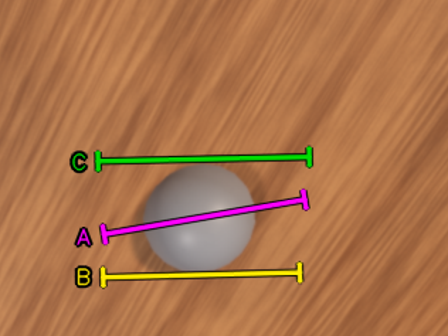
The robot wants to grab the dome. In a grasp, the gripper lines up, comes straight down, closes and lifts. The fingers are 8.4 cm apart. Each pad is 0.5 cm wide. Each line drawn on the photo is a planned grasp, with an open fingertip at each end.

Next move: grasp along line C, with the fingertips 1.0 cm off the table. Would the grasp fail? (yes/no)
yes
